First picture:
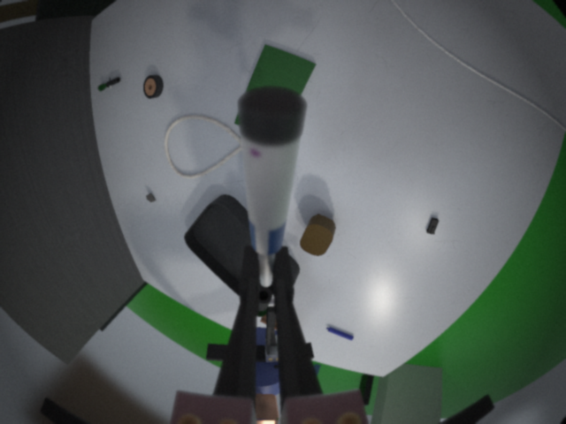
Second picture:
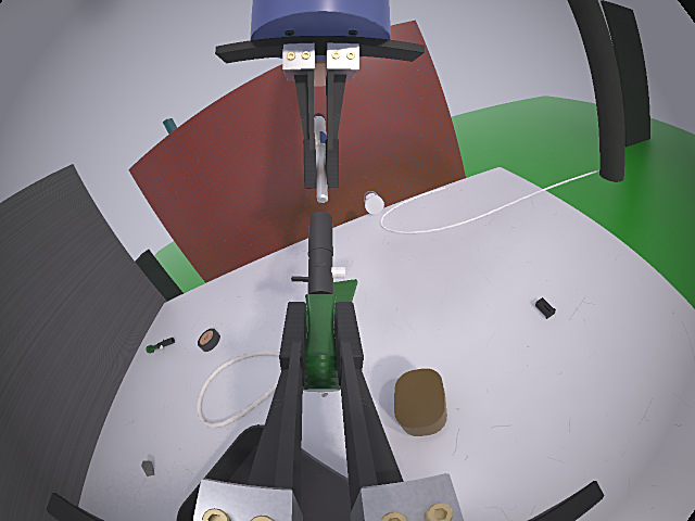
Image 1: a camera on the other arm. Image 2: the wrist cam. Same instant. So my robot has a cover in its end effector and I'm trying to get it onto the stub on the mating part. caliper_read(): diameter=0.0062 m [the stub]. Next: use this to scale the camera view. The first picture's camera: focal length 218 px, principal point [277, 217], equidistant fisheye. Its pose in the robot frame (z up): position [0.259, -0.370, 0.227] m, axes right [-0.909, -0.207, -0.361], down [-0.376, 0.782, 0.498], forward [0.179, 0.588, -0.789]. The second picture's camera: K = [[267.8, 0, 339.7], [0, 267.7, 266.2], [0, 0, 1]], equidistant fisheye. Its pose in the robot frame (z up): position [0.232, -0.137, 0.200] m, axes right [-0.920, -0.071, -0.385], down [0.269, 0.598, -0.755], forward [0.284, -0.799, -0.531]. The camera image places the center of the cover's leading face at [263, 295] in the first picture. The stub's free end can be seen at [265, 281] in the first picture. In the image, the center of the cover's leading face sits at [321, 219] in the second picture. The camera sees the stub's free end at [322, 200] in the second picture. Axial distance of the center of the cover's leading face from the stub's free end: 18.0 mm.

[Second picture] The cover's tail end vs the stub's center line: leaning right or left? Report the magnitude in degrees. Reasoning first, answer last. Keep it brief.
Leading end at [321, 219]
50 mm back along its center line: [320, 315]
If it were straight, that would be at [326, 314]
The difference has a component of 5.9 px left
At about 2.56 px/mm, that's 5.9 / 2.56 = 2.3 mm
Its tail end leans asin(2.3 / 50) = 3° that way, so its leading end points right
Answer: left, 3 degrees
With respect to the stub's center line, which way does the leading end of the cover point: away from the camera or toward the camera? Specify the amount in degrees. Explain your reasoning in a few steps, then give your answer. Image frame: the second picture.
Leading end at [321, 219]
50 mm back along its center line: [320, 315]
If it were straight, that would be at [326, 314]
The difference has a component of 0.7 px away from the camera
At about 0.96 px/mm, that's 0.7 / 0.96 = 0.7 mm
Its tail end leans asin(0.7 / 50) = 1° that way, so its leading end points toward the camera
Answer: toward, 1 degree
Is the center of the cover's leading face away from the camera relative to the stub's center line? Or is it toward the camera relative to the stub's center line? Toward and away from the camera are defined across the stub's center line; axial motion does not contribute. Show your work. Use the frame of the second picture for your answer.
The second picture: leading end at [321, 219], stub at [322, 200]
The first picture: leading end at [263, 295], stub at [265, 281]
Let g be the gap along the axis, d the offset away from the second picture's camera, and s the offset to the right in the second picture
s ≈ -1.3 mm
In the second picture it looks 9.2 mm out along the axis: 0.69 g + 0.73 d = 9.2
In the first picture it looks 8.8 mm out along the axis: 0.26 g - 0.97 d + 0.01 s = 8.8
Solving: g = 17.9 mm, d = -4.3 mm
Answer: toward
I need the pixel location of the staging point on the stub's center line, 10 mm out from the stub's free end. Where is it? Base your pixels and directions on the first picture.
[265, 286]
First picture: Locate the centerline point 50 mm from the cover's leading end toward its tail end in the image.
[261, 306]
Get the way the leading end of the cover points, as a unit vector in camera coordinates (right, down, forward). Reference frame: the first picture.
[0.10, -0.52, -0.85]
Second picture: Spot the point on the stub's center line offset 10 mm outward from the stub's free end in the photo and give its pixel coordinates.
[323, 213]
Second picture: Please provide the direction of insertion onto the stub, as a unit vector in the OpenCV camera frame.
[-0.08, -0.84, 0.53]
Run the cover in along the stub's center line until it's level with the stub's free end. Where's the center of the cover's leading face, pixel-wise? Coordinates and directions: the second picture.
[319, 194]
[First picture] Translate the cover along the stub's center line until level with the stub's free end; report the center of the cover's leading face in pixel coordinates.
[263, 289]
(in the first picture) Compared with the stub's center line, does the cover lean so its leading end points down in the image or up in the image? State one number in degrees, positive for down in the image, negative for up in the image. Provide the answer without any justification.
1
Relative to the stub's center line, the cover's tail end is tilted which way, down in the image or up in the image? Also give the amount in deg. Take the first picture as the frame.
up, 1 degree
